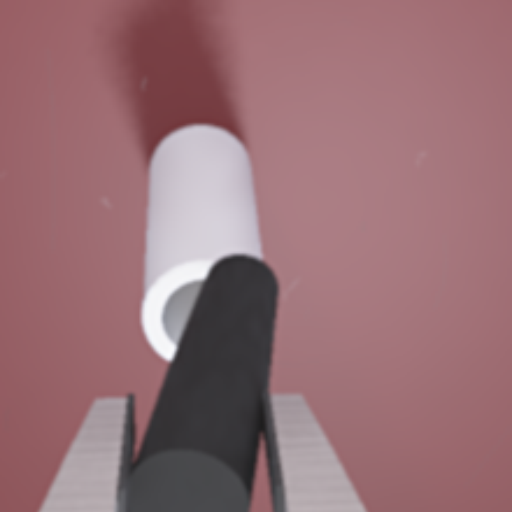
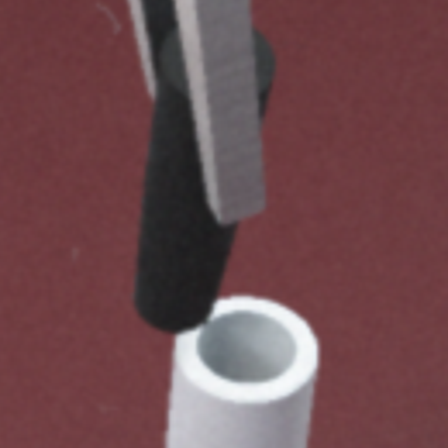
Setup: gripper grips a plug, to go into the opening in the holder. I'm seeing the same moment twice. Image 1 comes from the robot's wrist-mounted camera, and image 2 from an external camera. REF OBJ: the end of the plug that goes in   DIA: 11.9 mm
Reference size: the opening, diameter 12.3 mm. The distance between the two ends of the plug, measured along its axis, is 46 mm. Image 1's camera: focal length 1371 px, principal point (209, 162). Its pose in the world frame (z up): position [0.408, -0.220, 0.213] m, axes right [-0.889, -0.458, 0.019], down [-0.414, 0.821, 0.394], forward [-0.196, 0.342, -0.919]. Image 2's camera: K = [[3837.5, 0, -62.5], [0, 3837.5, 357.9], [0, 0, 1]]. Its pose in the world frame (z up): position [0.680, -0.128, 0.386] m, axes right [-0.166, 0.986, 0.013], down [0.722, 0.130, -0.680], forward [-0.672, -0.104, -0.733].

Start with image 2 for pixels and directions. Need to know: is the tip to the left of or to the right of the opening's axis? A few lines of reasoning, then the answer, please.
Tip at (174, 299), opening at (246, 347)
Gap along the axis ≈ 6.1 mm
Pushed straight in, it lands at (171, 334)
Its miss has a component of 76.1 px to the left
Scale that way ≈ 8.34 px/mm
Offset = 76.1 / 8.34 = 9.1 mm
Answer: Left
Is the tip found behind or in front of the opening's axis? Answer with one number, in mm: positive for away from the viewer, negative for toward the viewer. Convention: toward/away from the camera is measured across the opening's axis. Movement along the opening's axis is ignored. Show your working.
Image 2: tip at (174, 299), opening at (246, 347)
Image 1: tip at (241, 287), opening at (205, 318)
Let g be the gap along the axis, d the offset away from image 2's camera, and s the offset to the right in image 2
s ≈ -9.1 mm
In image 2 it looks 4.7 mm out along the axis: 0.69 g + 0.73 d + 0.01 s = 4.7
In image 1 it looks 4.8 mm across the axis (right is positive): 0.9 d - 0.44 s = 4.8
Solving: g = 6.0 mm, d = 0.9 mm
Answer: 0.9
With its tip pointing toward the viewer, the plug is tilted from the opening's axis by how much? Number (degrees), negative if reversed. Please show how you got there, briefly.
Tip at (174, 299)
20 mm back along its center line: (192, 200)
If it were straight, that would be at (184, 180)
The difference has a component of 17.9 px toward the viewer
At about 6.1 px/mm, that's 17.9 / 6.1 = 2.9 mm
Its back end leans asin(2.9 / 20) = 8° that way, so its tip points away from the viewer
Answer: -8
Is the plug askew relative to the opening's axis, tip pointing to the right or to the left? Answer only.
Left
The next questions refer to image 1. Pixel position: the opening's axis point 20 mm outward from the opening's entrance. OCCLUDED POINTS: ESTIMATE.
(208, 399)
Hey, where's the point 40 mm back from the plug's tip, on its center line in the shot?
(195, 468)
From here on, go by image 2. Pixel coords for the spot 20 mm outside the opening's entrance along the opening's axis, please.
(259, 229)
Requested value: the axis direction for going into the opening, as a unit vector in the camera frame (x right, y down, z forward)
[-0.01, 0.68, 0.73]
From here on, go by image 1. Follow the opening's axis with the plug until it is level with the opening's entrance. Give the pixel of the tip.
(239, 265)
